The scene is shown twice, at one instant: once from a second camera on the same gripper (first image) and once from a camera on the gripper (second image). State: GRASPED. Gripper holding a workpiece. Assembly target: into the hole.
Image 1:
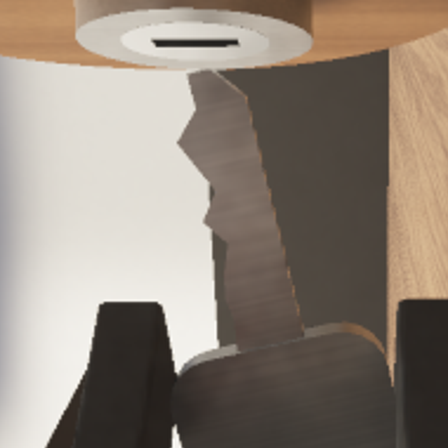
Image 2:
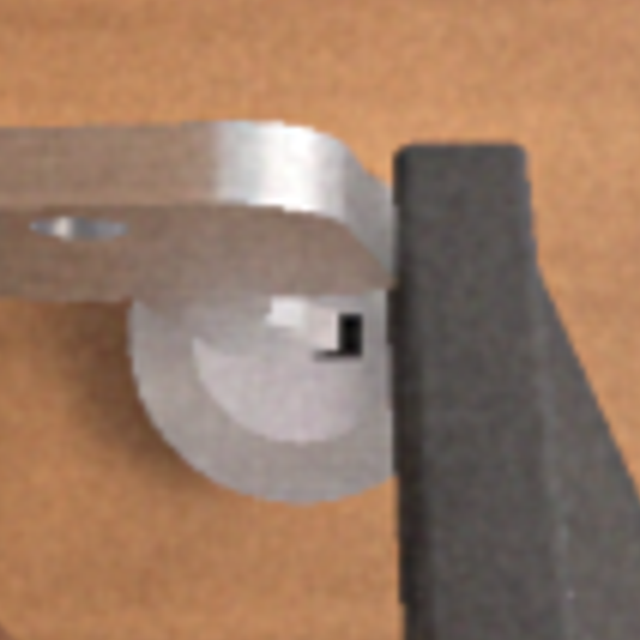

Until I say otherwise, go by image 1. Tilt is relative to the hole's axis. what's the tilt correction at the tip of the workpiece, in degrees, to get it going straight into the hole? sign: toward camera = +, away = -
-16°

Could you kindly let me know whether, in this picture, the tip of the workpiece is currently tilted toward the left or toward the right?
The tip is tilted toward the left.
